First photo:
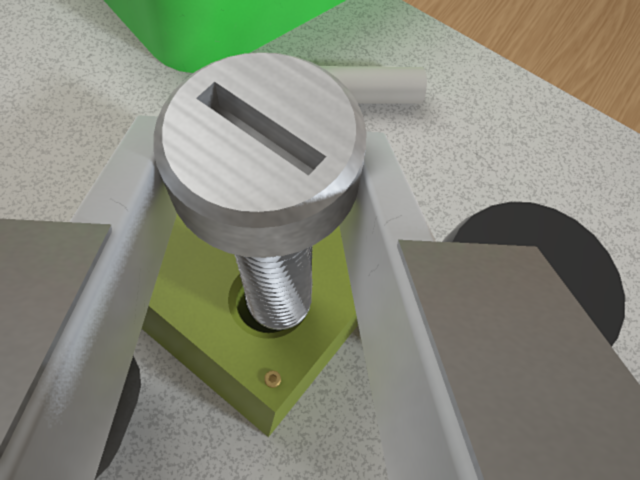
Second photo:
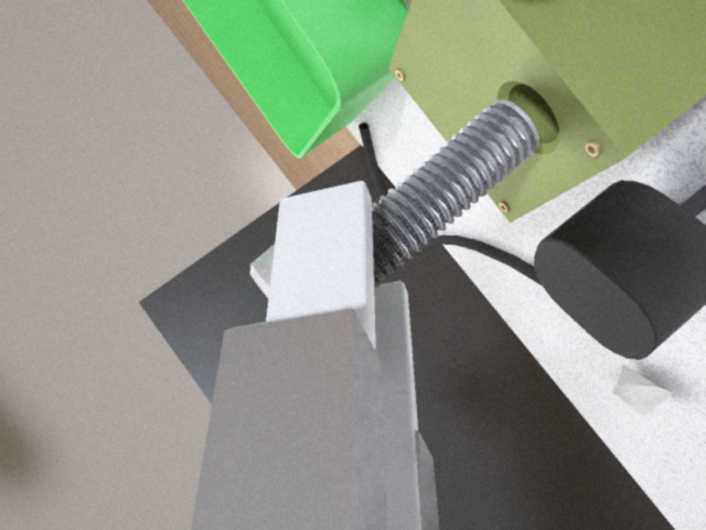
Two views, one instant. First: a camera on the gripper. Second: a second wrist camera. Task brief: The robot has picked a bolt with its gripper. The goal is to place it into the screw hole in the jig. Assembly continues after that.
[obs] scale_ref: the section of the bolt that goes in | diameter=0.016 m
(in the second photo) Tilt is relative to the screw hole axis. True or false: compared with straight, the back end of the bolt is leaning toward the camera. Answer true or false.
false
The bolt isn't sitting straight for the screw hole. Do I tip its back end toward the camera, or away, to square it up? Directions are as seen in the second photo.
Toward
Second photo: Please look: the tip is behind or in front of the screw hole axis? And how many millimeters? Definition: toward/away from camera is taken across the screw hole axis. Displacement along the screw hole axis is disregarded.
3.2 mm in front
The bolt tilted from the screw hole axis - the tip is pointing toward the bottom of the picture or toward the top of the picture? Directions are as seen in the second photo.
Up
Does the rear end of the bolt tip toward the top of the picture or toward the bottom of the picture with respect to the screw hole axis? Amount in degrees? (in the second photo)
3.7° down
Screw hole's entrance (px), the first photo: [268, 299]
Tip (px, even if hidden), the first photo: [279, 299]
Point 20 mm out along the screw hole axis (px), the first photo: [272, 268]
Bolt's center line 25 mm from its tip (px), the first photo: [275, 258]
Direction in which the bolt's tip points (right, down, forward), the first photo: [-0.02, 0.44, 0.90]
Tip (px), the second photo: [516, 125]
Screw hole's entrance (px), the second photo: [526, 118]
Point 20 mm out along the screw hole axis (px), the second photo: [465, 164]
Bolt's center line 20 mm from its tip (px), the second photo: [454, 178]
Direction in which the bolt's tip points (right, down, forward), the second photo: [0.76, -0.65, 0.10]
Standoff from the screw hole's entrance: 5.2 mm
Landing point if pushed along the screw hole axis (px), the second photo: [532, 113]
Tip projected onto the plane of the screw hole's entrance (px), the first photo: [278, 306]
